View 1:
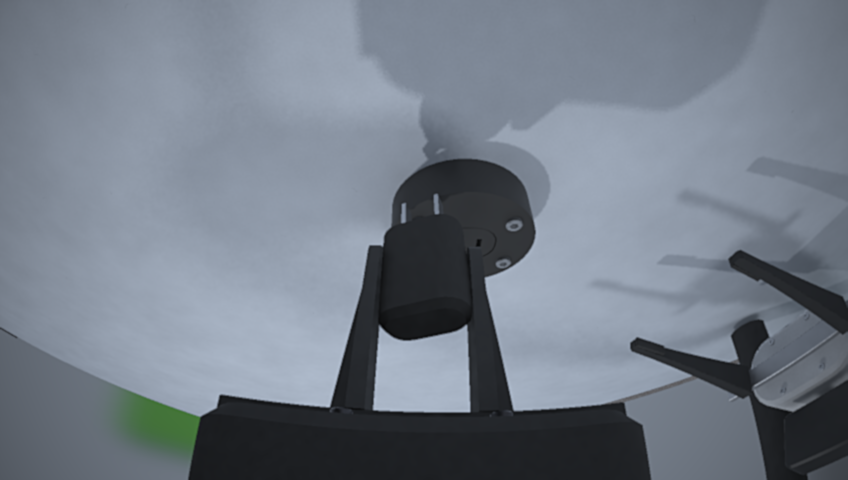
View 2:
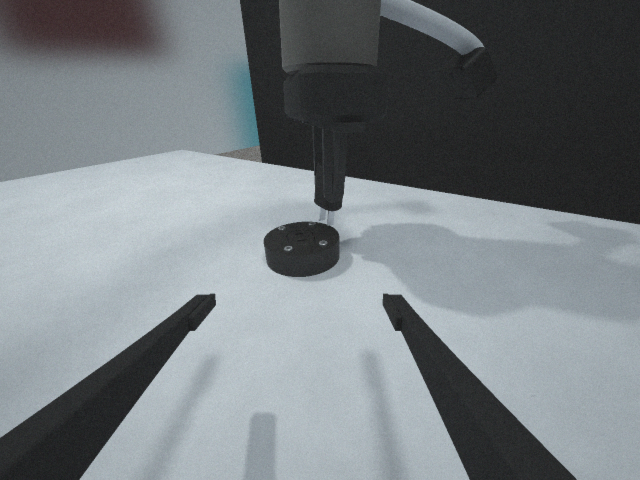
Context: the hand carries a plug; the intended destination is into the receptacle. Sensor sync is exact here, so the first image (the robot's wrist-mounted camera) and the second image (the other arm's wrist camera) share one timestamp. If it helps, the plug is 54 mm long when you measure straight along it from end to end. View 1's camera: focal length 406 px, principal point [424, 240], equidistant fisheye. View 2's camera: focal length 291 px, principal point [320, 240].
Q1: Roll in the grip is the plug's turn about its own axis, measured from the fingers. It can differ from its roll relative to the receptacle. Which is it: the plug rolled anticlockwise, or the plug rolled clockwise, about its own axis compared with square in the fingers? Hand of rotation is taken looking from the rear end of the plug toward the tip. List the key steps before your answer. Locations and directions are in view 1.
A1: Across its tip, its midline runs from [405, 209] to [440, 199]
Square in the fingers, that would run from [403, 204] to [441, 204]
So it's rolled about 20° anticlockwise
Answer: anticlockwise
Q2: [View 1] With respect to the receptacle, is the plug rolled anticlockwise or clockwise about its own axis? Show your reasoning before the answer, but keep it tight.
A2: Across its tip, its midline runs from [405, 209] to [440, 199]
Matched to the receptacle, that would run from [403, 204] to [441, 204]
So it's rolled about 20° anticlockwise
Answer: anticlockwise
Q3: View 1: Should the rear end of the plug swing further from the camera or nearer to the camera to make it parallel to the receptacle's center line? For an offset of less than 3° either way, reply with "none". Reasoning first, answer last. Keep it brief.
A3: Tip at [422, 204]
50 mm back along its center line: [425, 313]
If it were straight, that would be at [424, 324]
The difference has a component of 9.7 px nearer to the camera
At about 1.47 px/mm, that's 9.7 / 1.47 = 6.6 mm
Its rear end leans asin(6.6 / 50) = 8° that way, so its tip points further from the camera
Answer: further
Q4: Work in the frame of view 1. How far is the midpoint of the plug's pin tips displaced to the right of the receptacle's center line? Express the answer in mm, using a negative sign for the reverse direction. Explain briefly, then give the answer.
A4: Tip at [422, 204], receptacle at [464, 244]
Gap along the axis ≈ 1.2 mm
Pushed straight in, it lands at [422, 202]
Its miss has a component of 39.1 px to the left
Scale that way ≈ 2.45 px/mm
Offset = 39.1 / 2.45 = 16.0 mm
Answer: -16.0
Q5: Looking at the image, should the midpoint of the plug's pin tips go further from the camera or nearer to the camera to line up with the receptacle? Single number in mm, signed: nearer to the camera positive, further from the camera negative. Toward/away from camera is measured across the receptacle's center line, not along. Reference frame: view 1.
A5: -28.4
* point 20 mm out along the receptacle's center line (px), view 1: [467, 283]
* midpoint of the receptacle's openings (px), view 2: [300, 237]
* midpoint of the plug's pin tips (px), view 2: [325, 222]
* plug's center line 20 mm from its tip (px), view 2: [327, 201]
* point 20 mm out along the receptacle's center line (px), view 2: [298, 215]
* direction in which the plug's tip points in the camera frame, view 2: [-0.08, 0.90, 0.43]
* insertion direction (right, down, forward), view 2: [0.05, 0.89, 0.46]
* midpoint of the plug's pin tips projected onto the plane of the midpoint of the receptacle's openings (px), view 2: [325, 224]
